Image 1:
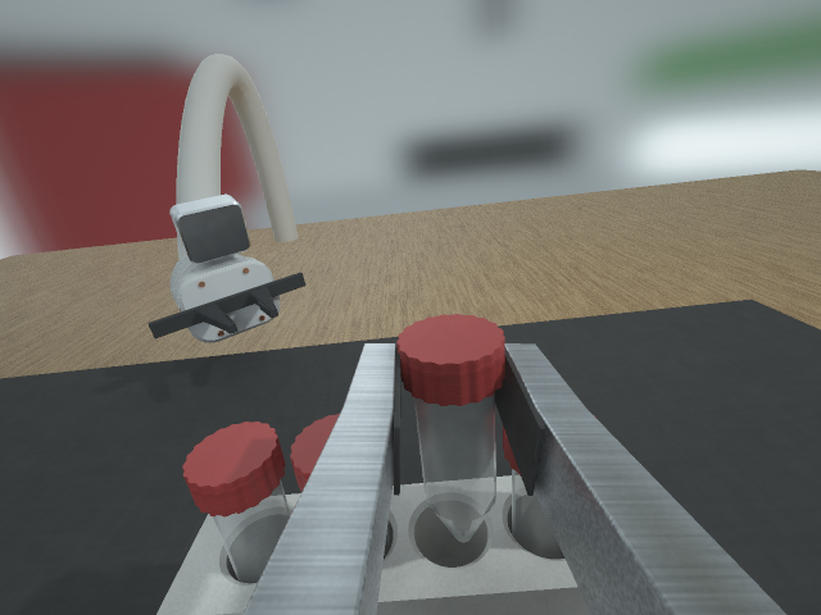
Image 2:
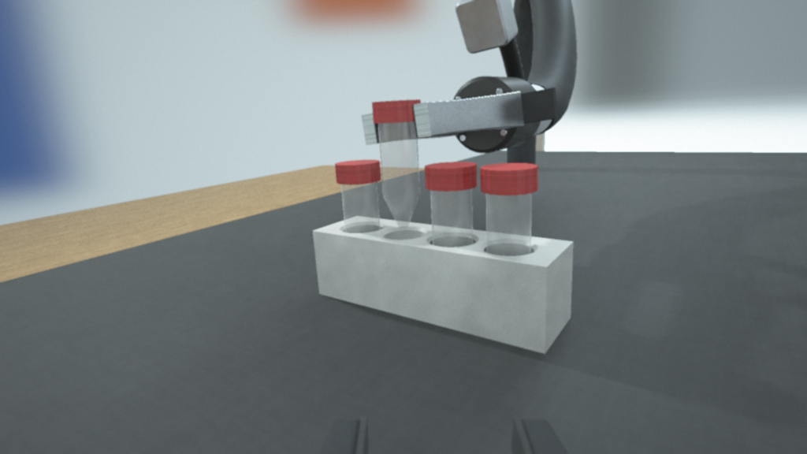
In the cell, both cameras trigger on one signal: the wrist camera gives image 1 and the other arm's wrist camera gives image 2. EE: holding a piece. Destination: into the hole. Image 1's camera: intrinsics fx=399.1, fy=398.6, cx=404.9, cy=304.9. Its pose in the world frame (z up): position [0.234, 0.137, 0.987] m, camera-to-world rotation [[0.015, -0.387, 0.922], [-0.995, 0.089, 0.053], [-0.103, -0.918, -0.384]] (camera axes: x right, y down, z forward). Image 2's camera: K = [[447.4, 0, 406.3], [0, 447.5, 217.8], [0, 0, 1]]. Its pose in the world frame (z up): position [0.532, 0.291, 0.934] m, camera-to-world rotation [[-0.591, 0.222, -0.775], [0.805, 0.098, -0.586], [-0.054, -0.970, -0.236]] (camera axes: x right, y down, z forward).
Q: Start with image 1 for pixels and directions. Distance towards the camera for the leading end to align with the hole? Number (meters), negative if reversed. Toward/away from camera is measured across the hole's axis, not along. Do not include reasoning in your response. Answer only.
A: -0.0044
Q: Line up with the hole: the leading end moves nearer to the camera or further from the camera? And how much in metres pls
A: 0.0044 m further
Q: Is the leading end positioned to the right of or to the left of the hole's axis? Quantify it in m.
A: 0.0041 m right
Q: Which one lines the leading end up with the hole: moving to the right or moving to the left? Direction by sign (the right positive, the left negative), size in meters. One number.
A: -0.0041
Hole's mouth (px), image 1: (450, 527)
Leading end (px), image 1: (463, 534)
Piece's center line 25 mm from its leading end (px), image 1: (459, 477)
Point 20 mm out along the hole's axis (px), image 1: (446, 483)
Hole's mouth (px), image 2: (404, 232)
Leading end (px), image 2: (403, 226)
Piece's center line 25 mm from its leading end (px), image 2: (401, 185)
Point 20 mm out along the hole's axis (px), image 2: (402, 199)
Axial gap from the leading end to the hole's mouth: 0.0020 m
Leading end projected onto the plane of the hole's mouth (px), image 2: (403, 230)
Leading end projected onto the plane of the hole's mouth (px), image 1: (463, 538)
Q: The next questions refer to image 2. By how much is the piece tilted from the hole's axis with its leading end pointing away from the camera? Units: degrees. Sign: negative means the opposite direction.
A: 0
